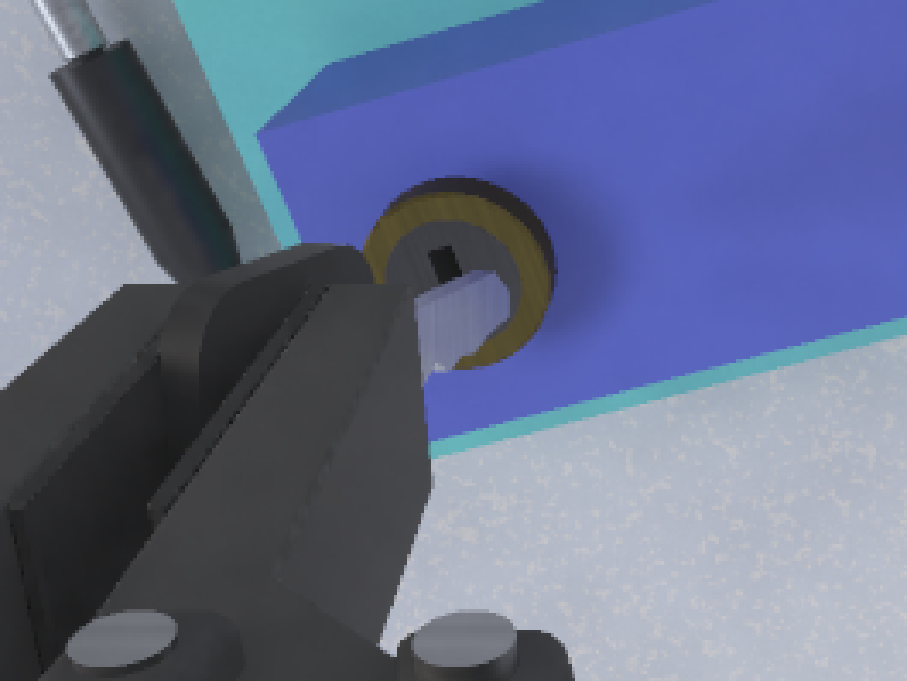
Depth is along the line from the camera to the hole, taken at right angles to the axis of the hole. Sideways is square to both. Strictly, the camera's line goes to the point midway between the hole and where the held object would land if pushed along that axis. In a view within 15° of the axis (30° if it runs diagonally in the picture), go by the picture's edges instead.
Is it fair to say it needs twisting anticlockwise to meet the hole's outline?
Yes
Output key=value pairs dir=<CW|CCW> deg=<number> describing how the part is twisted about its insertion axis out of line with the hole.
dir=CW deg=16
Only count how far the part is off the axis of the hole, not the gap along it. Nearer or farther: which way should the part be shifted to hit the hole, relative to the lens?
Farther
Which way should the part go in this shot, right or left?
It should go left.
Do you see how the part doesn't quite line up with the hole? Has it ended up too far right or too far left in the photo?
It's ended up too far right.
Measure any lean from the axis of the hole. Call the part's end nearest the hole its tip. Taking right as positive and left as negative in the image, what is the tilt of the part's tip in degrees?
17°
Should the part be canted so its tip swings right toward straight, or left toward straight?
Left
